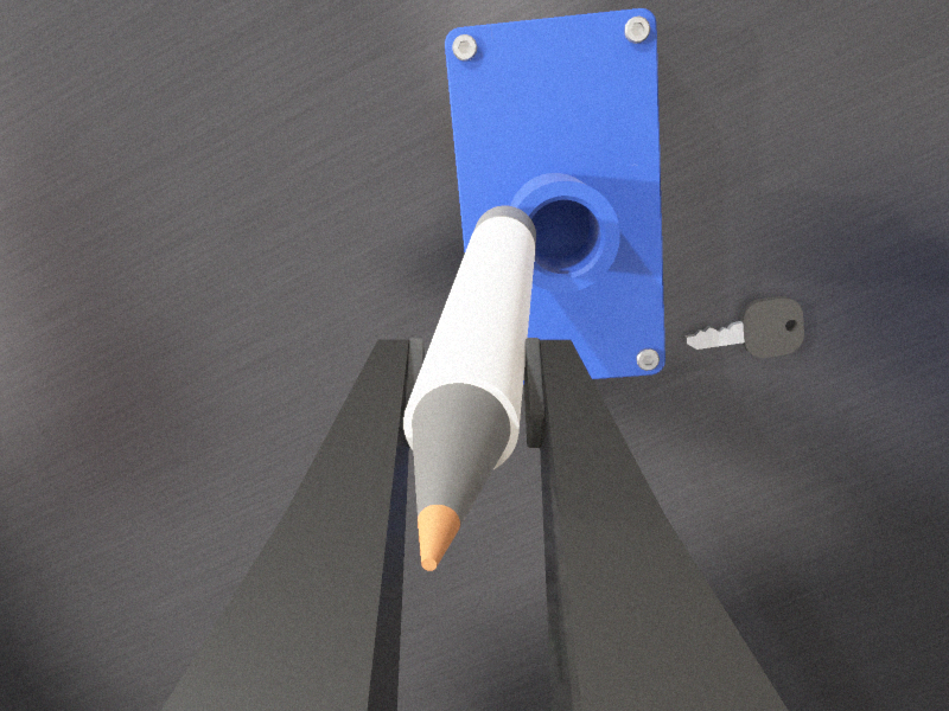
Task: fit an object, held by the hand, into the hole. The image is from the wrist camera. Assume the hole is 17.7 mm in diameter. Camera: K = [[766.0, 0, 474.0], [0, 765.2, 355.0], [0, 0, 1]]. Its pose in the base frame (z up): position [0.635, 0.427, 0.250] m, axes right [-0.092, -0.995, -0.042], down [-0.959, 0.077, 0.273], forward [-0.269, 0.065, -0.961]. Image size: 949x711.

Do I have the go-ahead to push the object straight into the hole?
No. Tilt the object's rear end 3.2° to the right and 8.0° toward the top of the picture, pivoting on its leading end. Shift the object 13.9 mm to the right. Then slide it straight in.
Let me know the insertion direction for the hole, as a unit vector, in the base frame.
[0.00, 0.00, -1.00]
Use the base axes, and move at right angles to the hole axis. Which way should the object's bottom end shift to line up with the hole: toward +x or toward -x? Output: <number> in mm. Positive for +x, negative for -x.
-2.1
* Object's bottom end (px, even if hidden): [505, 235]
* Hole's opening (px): [563, 237]
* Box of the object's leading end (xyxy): [478, 208, 531, 260]
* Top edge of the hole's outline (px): [565, 200]
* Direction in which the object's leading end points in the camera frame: [0.10, -0.40, 0.91]
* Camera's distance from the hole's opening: 18.5 cm
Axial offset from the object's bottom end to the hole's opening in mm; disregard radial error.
Can't tell exactly from nearly end-on: about 0 to 9 mm. A side view would help.
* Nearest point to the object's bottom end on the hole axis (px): [564, 238]
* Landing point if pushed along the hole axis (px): [505, 234]
